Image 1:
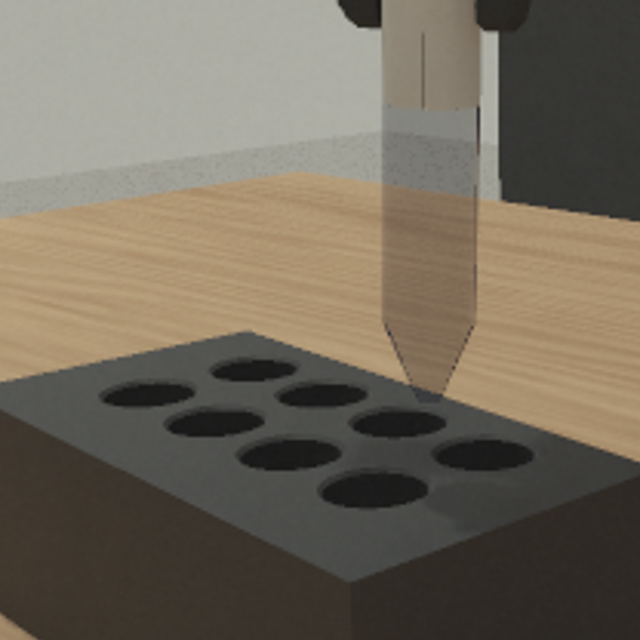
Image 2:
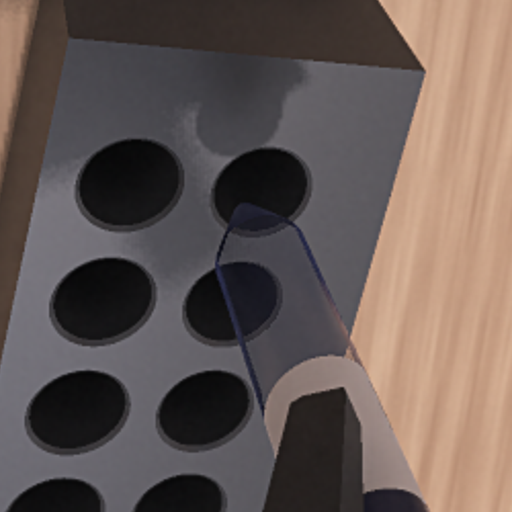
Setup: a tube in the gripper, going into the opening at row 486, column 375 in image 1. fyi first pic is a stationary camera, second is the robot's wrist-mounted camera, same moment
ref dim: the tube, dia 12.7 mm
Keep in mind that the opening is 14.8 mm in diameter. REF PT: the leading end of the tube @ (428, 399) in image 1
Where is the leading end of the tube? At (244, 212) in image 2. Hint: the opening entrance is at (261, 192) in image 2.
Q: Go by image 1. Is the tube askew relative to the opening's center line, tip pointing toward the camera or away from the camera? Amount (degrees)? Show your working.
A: If it were straight, the tube would be seen about 72° from end-on
It's seen about 70° from end-on
Its rear end leans 72 - 70 = 2° toward the camera, so its tip points away from the camera
Answer: 2° away
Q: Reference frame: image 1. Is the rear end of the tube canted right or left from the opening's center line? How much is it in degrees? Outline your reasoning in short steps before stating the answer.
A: Tip at (428, 399)
50 mm back along its center line: (432, 35)
If it were straight, that would be at (420, 33)
The difference has a component of 11.8 px right
At about 7.79 px/mm, that's 11.8 / 7.79 = 1.5 mm
Its rear end leans asin(1.5 / 50) = 2° that way, so its tip points left
Answer: 2° right
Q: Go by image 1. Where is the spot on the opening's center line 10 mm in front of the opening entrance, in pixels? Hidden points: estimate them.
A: (373, 419)
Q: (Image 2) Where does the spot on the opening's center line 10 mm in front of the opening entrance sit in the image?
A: (275, 230)
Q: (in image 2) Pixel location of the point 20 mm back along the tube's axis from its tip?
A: (276, 294)
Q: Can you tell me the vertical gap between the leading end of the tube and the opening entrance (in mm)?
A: 12.5
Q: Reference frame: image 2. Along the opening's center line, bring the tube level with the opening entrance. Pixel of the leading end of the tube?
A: (228, 165)
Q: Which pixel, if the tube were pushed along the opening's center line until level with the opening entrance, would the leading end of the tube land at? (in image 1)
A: (430, 483)
